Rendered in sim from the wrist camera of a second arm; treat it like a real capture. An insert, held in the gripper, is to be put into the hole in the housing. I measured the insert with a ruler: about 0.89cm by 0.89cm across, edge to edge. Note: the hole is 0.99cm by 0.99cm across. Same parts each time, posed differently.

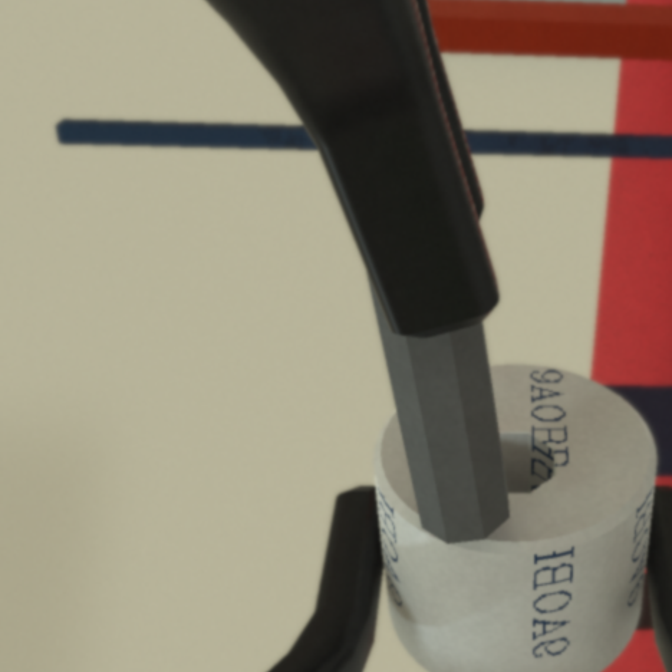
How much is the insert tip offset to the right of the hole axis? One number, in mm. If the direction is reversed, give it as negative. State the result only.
-4.9
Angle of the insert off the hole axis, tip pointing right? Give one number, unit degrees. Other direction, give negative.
6.1
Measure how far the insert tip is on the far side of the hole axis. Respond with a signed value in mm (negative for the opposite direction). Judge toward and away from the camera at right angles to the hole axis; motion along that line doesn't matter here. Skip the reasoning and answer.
-9.6
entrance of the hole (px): (510, 461)
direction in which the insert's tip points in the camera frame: [0.10, 0.85, 0.51]
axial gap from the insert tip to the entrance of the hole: 1.7 mm

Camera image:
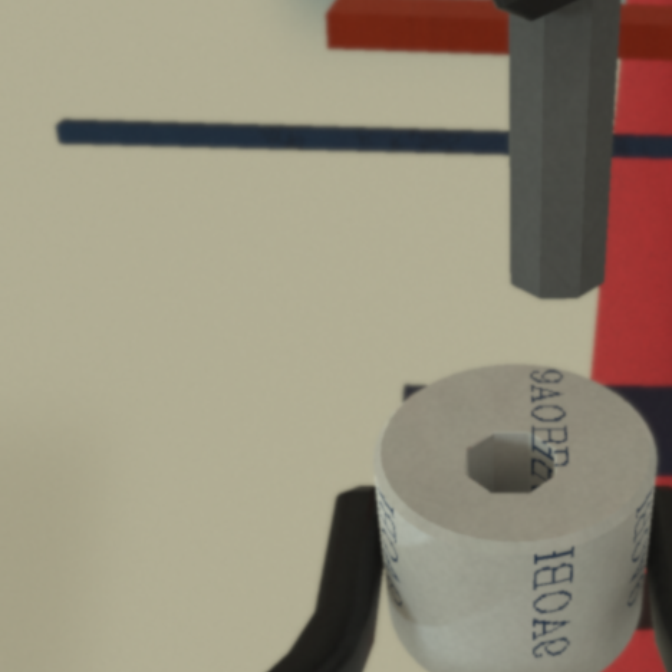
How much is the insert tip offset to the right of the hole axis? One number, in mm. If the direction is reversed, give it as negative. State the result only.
4.4
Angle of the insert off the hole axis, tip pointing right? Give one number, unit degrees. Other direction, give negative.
0.1
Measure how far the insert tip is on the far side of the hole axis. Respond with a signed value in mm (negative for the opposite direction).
-1.7
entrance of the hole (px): (510, 461)
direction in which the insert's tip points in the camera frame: [0.00, 0.85, 0.52]
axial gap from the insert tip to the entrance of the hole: 24.9 mm
